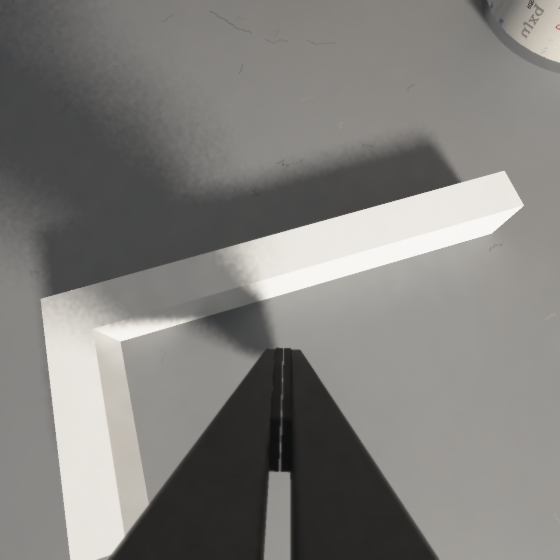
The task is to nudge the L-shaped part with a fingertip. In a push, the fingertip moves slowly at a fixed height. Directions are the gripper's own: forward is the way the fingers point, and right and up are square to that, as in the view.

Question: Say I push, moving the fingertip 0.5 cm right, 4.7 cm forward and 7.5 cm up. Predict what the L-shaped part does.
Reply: It slides, and turns counterclockwise by about 20° (seen from above).

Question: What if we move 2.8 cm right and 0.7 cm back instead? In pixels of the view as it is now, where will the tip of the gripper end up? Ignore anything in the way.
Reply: [374, 380]
